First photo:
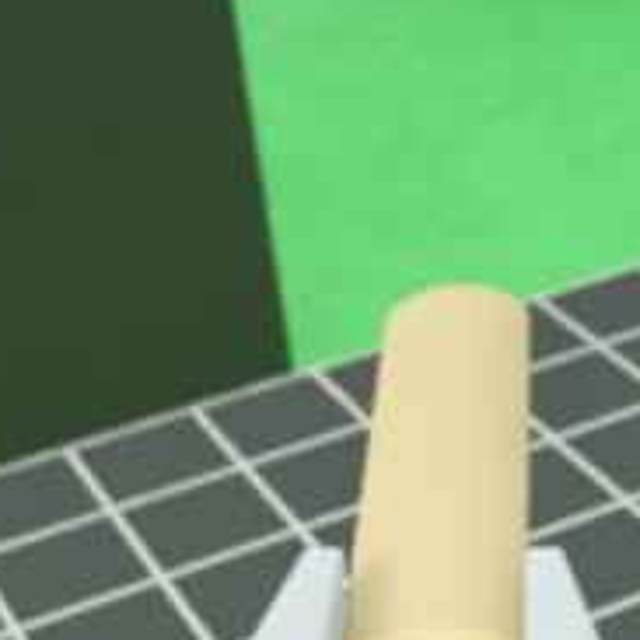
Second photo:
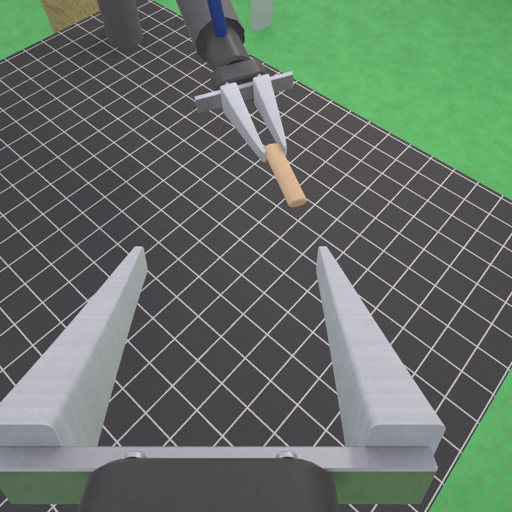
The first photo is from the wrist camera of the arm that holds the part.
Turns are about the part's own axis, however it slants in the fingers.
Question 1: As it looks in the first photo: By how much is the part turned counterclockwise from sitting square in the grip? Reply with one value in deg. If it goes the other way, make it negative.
6.1
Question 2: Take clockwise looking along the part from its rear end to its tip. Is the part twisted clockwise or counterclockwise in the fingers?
counterclockwise
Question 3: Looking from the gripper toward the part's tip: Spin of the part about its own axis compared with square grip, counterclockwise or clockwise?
counterclockwise
